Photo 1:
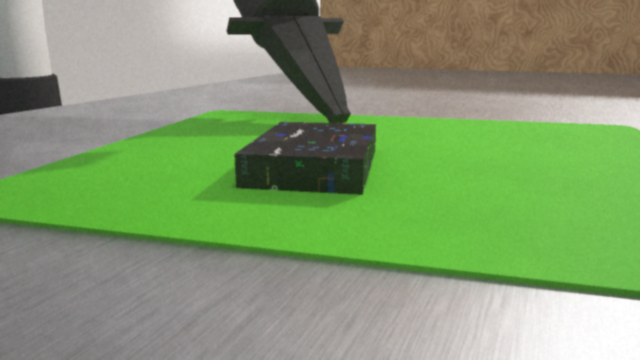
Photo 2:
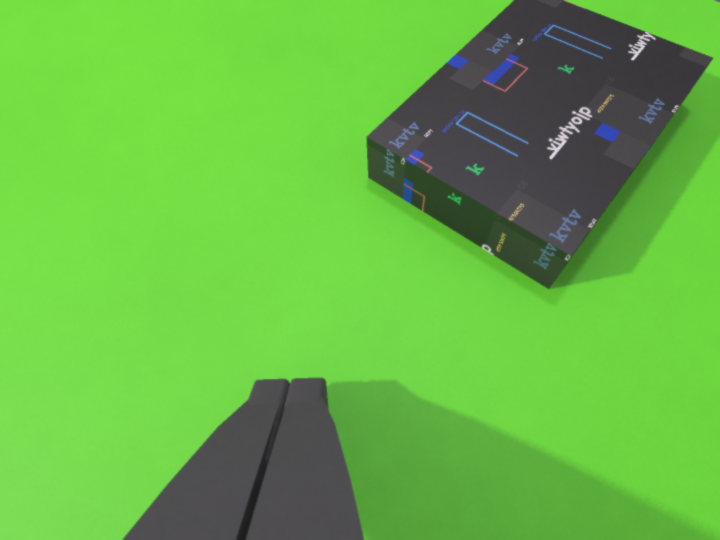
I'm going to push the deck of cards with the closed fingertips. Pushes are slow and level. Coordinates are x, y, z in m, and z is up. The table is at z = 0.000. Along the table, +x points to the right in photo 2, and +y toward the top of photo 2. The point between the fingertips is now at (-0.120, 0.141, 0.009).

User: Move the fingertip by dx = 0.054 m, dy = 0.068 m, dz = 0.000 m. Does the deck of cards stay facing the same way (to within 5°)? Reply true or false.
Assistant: true

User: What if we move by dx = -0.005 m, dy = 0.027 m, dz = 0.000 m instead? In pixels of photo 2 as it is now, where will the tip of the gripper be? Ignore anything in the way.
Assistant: (281, 296)

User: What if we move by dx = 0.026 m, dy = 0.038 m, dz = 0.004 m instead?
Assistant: (397, 247)

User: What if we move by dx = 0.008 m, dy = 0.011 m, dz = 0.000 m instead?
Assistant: (329, 352)

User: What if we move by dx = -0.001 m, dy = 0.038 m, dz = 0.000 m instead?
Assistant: (297, 259)
